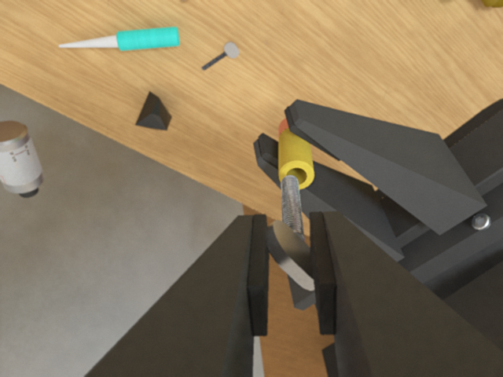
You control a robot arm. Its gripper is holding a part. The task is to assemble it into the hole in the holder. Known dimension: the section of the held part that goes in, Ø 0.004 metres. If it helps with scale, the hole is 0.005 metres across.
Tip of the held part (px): (289, 182)
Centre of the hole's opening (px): (296, 176)
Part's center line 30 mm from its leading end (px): (295, 263)
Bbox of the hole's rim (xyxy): [285, 167, 307, 185]
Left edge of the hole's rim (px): (285, 177)
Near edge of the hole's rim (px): (296, 167)
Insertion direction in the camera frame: [0.05, -0.59, 0.81]
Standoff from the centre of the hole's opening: 5.3 mm
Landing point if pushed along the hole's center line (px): (289, 169)
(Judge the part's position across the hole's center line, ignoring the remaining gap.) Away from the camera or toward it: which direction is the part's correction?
Away from the camera.
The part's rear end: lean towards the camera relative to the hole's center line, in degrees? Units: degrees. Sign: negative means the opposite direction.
9
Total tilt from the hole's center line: 9°
